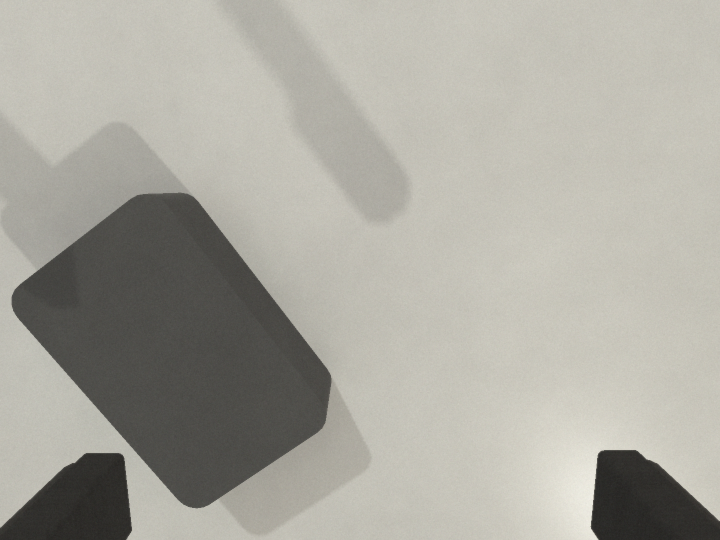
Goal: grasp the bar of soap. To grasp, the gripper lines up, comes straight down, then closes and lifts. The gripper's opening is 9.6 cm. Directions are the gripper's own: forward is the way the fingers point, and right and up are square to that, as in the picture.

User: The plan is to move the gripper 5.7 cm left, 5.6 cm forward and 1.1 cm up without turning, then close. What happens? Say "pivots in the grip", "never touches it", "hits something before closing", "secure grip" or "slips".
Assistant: secure grip

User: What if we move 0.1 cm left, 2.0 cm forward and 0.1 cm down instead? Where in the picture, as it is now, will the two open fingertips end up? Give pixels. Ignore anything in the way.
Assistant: (167, 443) and (549, 440)

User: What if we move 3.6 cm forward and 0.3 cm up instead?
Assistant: (191, 399) and (530, 397)

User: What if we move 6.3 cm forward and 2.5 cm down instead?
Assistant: (224, 440) and (497, 438)

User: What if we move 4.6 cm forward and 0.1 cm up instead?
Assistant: (203, 391) and (518, 389)

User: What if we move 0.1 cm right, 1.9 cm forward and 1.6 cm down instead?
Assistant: (178, 499) and (554, 497)
